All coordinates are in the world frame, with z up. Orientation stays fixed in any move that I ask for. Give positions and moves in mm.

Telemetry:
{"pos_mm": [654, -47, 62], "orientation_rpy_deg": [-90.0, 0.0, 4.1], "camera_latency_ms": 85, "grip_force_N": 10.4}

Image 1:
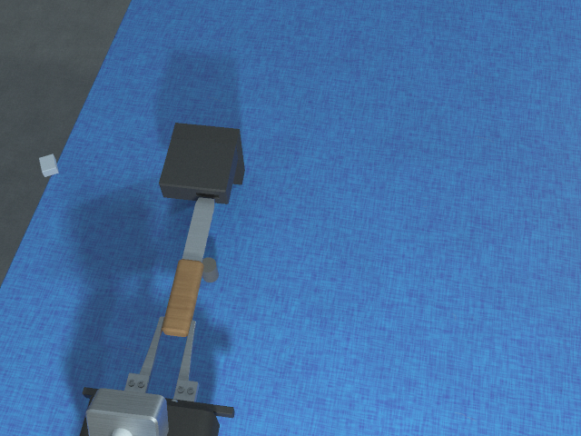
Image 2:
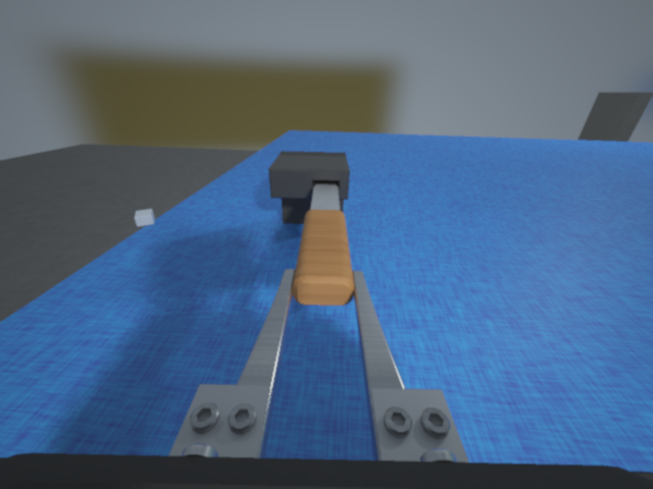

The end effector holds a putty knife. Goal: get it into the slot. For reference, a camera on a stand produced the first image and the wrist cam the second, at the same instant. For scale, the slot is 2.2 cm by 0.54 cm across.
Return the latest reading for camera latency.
85 ms
